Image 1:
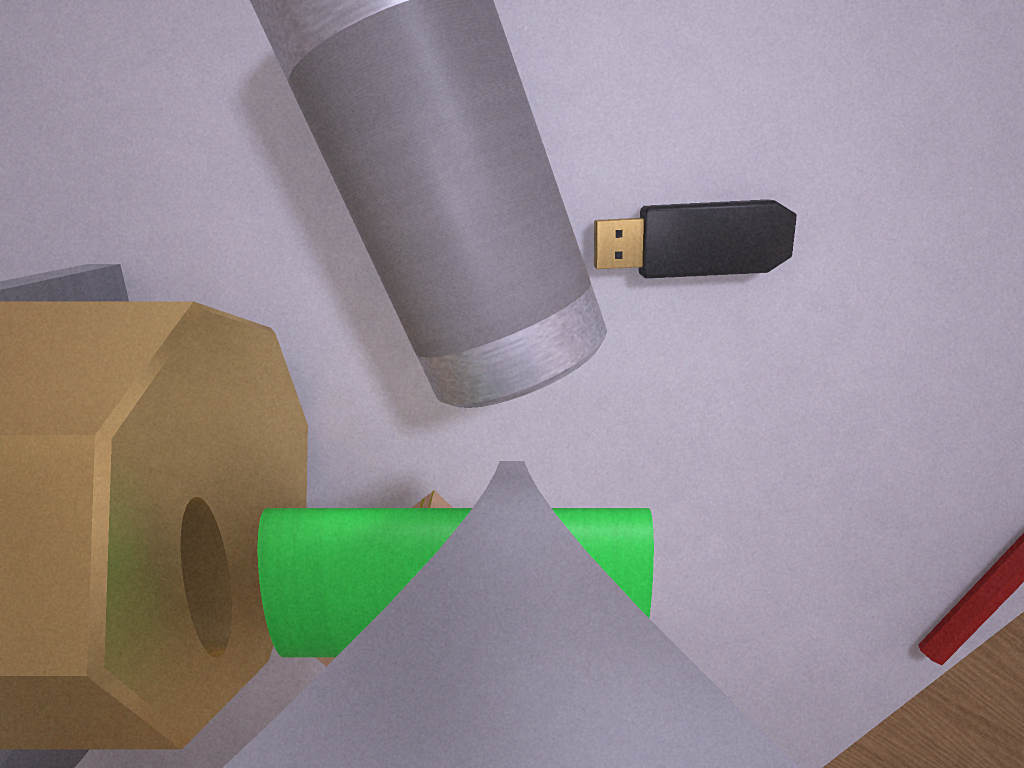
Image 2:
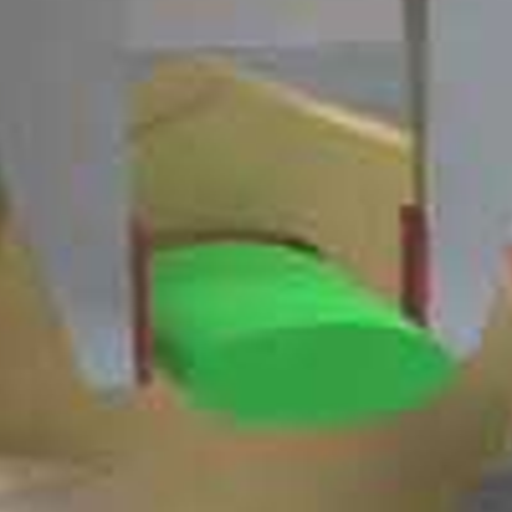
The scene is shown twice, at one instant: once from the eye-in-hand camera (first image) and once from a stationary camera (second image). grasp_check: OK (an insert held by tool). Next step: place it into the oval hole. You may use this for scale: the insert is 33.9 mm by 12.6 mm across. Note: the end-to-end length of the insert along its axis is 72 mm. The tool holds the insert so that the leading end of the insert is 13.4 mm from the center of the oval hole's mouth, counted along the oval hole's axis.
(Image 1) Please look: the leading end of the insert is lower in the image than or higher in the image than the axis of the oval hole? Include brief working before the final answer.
Leading end at (276, 585), oval hole at (208, 579)
Gap along the axis ≈ 13.4 mm
Pushed straight in, it lands at (207, 585)
Its miss has a component of 5.6 px toward the bottom of the picture
Scale that way ≈ 5.5 px/mm
Offset = 5.6 / 5.5 = 1.0 mm
=> Lower
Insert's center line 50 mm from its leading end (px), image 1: (532, 585)
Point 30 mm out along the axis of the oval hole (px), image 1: (361, 579)
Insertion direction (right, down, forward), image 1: [-1.00, 0.00, 0.00]
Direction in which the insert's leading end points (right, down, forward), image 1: [-1.00, 0.00, 0.00]
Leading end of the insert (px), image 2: (216, 286)
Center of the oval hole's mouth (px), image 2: (205, 276)
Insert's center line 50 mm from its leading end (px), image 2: (286, 344)
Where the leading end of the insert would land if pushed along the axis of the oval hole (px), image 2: (199, 273)

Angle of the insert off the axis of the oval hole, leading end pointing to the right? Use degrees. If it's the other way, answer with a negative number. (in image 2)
0
